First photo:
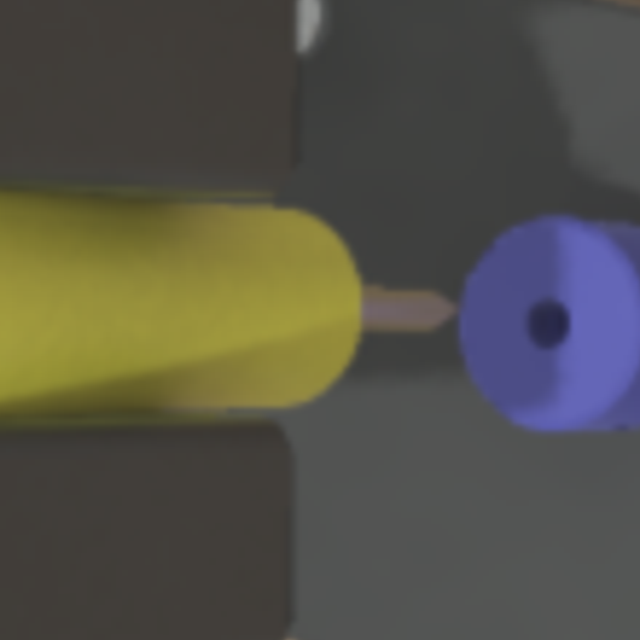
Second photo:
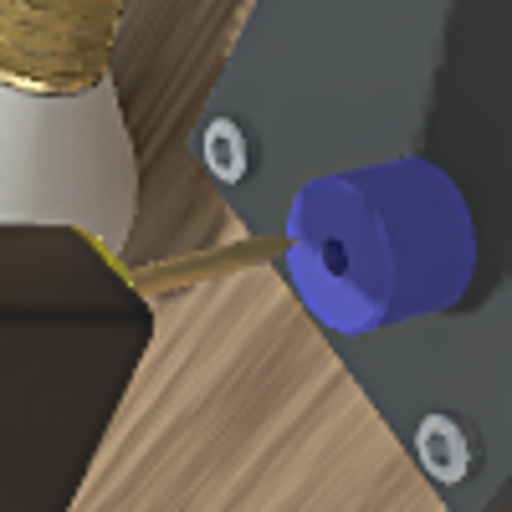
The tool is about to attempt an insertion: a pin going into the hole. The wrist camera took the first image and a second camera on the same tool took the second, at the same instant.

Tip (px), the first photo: (455, 310)
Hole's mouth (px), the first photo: (548, 323)
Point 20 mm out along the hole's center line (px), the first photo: (345, 314)
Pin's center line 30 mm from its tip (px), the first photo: (121, 305)
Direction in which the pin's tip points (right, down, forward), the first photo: [0.50, 0.01, 0.86]
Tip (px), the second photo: (298, 240)
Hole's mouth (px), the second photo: (334, 257)
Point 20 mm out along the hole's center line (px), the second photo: (104, 319)
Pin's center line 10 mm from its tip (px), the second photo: (179, 272)
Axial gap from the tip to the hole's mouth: 4.7 mm
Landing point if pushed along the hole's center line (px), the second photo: (349, 227)
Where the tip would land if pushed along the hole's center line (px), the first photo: (499, 312)
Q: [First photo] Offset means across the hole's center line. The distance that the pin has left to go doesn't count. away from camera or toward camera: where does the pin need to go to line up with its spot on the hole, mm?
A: toward camera, 3.0 mm
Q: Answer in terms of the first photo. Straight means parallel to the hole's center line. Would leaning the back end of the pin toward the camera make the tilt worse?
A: Yes
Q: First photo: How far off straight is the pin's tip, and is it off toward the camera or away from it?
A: 1.6°, away from the camera
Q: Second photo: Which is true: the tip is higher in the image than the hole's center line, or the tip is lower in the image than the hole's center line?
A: Higher
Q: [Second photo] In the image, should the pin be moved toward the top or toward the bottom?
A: Bottom
